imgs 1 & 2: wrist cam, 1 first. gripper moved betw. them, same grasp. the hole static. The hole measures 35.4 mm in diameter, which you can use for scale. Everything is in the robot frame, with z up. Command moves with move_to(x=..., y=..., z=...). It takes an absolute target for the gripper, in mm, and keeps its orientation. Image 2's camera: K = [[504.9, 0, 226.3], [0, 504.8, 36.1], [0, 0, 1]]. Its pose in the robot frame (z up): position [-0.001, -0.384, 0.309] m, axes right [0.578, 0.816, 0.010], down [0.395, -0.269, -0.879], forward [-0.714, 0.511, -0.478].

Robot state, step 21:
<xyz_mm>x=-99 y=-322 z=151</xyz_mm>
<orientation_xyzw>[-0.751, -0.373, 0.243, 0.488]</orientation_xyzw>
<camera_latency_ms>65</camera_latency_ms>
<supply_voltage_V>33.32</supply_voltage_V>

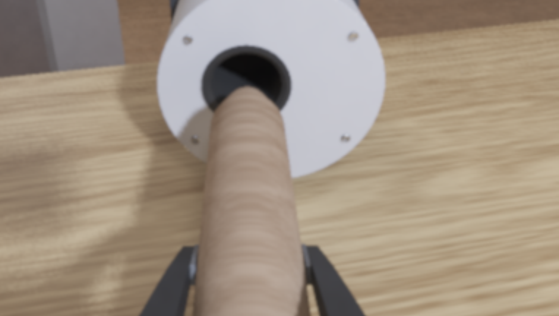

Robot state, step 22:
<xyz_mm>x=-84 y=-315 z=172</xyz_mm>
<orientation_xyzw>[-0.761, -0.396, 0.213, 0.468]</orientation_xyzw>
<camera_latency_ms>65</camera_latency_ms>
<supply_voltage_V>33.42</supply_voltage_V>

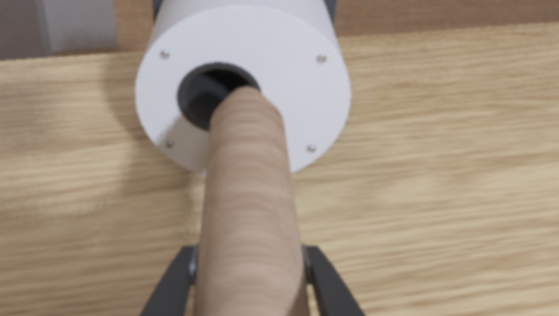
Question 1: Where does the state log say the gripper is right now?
x=-84 y=-315 z=172

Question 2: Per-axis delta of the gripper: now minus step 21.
x=15 y=7 z=21

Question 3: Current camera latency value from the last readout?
65 ms
